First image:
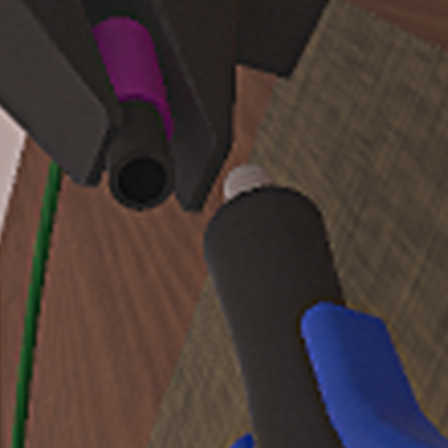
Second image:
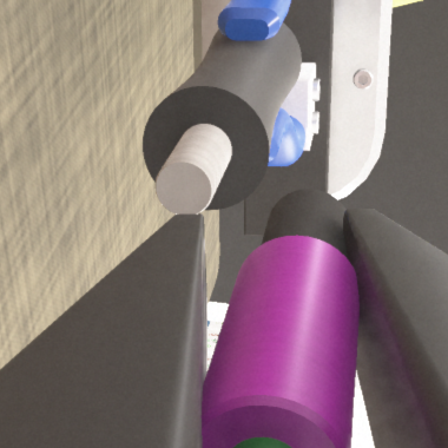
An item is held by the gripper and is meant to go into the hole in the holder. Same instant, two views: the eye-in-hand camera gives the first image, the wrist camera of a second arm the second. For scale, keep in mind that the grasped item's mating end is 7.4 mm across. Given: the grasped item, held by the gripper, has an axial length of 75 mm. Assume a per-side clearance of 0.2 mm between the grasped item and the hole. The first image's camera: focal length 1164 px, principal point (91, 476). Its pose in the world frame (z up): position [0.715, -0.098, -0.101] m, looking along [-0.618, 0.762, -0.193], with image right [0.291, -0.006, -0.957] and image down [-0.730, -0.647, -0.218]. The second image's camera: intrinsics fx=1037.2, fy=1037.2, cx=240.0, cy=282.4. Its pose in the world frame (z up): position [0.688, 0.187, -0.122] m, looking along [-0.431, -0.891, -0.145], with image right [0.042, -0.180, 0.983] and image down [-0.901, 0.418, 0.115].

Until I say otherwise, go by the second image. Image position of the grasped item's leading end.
(183, 189)
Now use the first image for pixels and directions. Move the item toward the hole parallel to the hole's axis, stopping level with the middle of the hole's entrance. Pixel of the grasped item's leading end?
(246, 184)
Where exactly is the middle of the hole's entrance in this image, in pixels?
(142, 180)
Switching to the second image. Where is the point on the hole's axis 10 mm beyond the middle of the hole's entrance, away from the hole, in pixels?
(314, 200)
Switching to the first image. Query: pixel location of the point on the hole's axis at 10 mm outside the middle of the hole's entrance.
(148, 211)
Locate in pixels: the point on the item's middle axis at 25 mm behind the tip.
(273, 271)
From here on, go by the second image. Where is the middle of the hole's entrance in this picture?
(309, 228)
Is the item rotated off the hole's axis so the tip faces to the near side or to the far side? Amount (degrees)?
1° to the near side
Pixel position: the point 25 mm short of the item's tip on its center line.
(214, 133)
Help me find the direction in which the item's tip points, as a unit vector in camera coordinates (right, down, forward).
[-0.13, 0.41, -0.90]
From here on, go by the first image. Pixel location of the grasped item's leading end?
(246, 184)
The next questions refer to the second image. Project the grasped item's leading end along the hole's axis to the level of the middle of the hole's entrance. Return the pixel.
(183, 189)
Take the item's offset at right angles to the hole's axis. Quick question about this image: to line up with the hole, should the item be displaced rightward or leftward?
It should be displaced rightward.
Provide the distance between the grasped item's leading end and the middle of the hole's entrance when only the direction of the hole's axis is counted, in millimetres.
0
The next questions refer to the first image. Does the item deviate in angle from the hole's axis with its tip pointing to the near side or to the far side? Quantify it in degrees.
1° to the near side
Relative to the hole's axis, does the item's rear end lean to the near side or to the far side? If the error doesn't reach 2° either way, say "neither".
neither
